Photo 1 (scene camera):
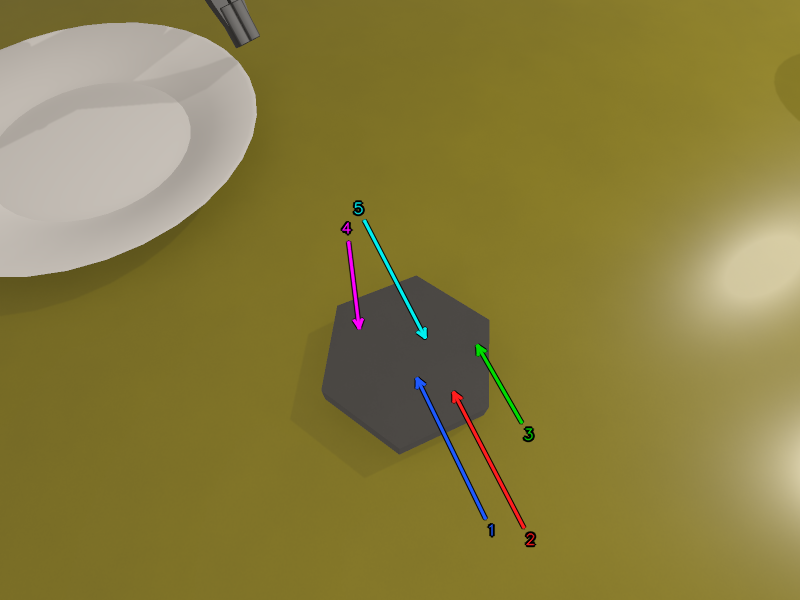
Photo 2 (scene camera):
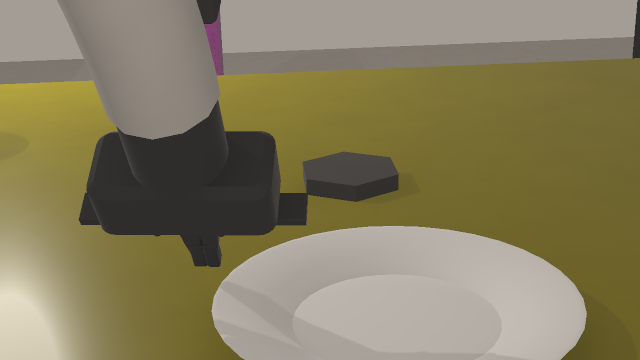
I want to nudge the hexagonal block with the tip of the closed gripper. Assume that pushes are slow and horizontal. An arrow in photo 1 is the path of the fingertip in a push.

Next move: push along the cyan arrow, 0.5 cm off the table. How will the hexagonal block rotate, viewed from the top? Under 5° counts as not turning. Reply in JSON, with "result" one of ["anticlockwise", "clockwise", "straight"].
{"result": "clockwise"}
